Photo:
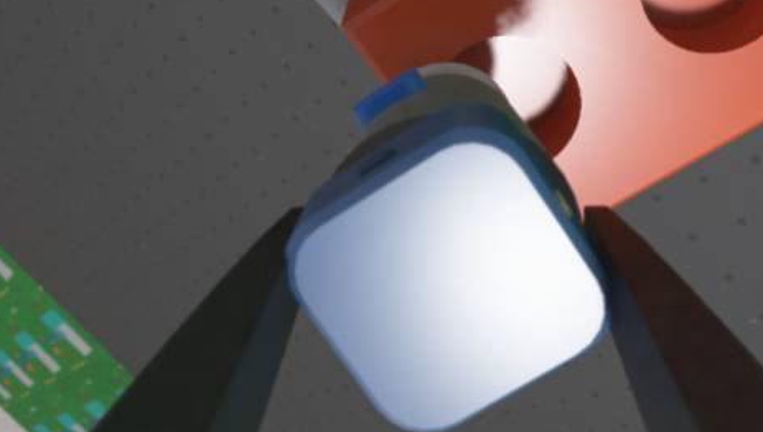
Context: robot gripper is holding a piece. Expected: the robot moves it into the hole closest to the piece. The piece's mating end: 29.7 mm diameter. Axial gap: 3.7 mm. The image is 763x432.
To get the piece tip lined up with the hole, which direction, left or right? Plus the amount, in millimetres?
13.7 mm right
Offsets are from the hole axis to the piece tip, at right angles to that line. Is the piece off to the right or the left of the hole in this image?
The left
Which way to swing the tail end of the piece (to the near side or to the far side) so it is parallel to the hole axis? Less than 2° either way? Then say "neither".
Far side
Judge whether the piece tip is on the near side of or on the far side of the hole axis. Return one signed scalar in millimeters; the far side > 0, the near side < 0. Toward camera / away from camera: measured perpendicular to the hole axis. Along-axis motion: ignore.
0.5
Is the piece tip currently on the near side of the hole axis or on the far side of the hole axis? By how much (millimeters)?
0.5 mm to the far side
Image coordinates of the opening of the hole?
(506, 107)
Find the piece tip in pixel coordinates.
(446, 127)
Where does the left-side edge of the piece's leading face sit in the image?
(383, 138)
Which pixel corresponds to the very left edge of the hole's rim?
(432, 121)
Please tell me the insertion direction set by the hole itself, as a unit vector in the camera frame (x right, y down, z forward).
[0.00, -0.30, 0.95]
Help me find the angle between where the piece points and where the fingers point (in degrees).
0
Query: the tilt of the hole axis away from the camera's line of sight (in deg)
23
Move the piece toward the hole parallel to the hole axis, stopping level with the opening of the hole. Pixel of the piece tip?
(446, 120)
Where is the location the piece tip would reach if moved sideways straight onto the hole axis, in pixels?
(508, 114)
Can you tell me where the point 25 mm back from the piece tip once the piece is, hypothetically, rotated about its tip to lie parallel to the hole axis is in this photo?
(452, 180)
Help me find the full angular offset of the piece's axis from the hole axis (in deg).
8
